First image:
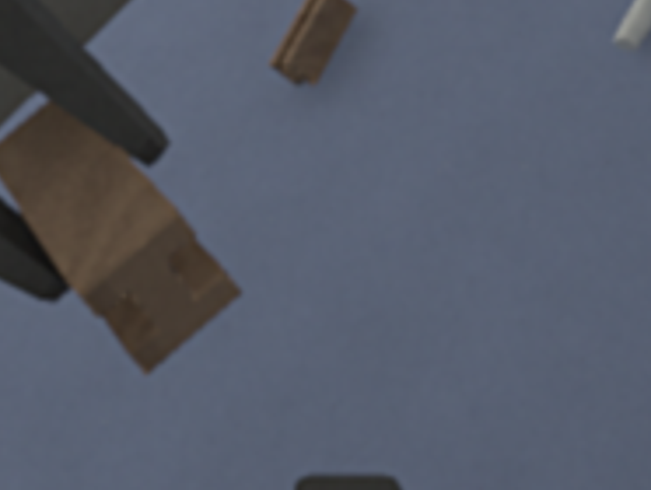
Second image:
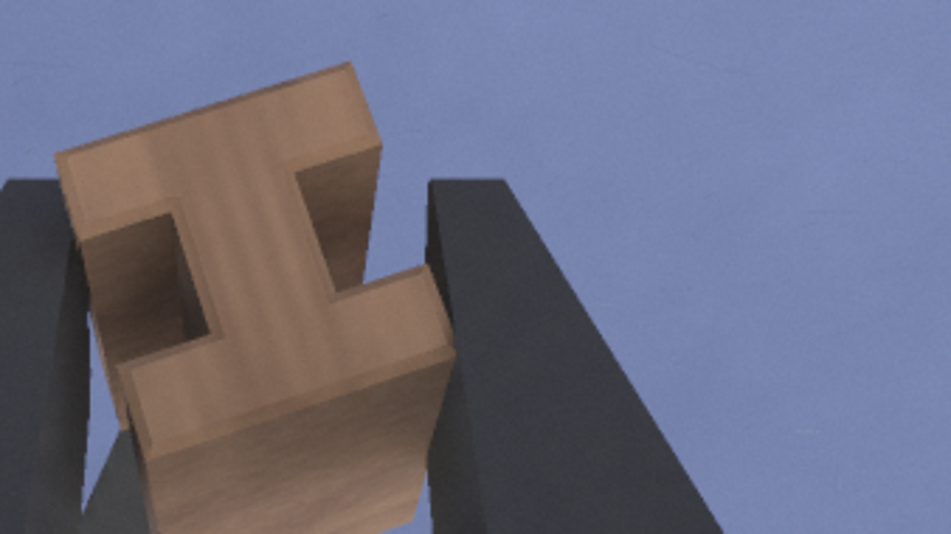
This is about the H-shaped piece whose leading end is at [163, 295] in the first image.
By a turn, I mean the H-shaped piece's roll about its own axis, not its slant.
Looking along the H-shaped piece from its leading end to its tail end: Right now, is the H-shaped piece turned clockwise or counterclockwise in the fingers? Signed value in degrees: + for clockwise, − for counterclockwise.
+18.3
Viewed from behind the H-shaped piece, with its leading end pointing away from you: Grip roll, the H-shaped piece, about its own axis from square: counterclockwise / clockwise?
Counterclockwise
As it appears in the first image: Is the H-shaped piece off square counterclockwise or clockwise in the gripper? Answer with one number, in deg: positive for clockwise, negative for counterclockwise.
+18.3
